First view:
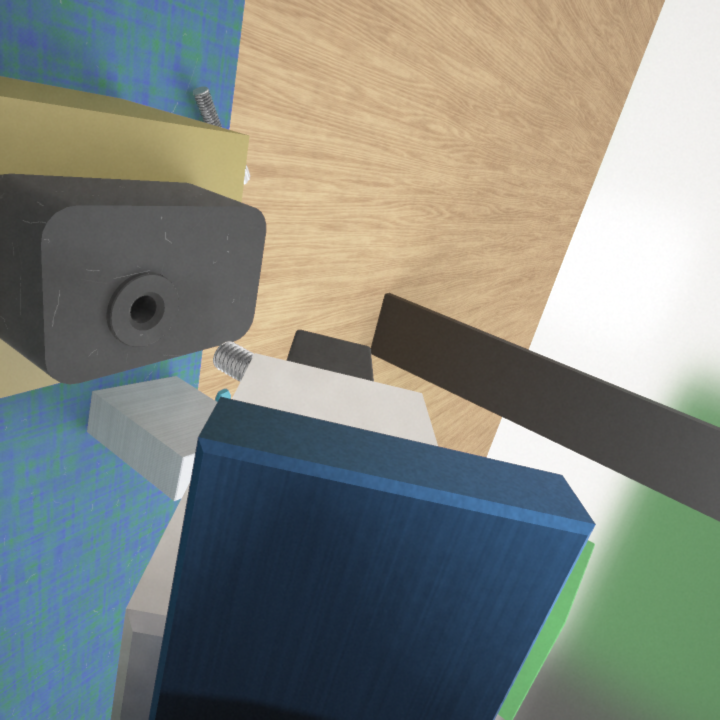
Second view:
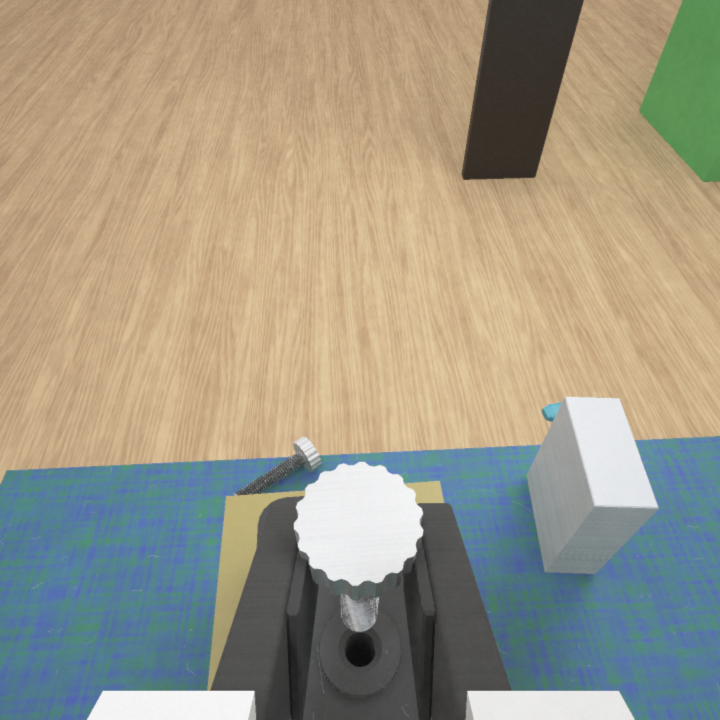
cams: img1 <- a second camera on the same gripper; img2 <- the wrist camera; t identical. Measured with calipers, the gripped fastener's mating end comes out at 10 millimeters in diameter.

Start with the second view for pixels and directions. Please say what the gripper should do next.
It's lined up and straight, so guide it straight in.
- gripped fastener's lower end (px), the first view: (224, 354)
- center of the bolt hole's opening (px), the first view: (147, 311)
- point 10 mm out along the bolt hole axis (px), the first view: (165, 321)
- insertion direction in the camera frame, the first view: [-0.80, -0.40, 0.44]
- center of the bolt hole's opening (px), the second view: (360, 647)
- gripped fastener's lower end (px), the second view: (359, 612)
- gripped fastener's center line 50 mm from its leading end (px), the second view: (358, 538)
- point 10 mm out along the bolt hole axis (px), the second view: (360, 640)
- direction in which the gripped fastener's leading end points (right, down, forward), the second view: [0.00, 0.66, 0.76]
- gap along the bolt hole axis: 39.1 mm
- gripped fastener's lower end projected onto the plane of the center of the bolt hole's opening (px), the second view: (359, 647)
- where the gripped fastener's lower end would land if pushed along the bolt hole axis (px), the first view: (147, 311)
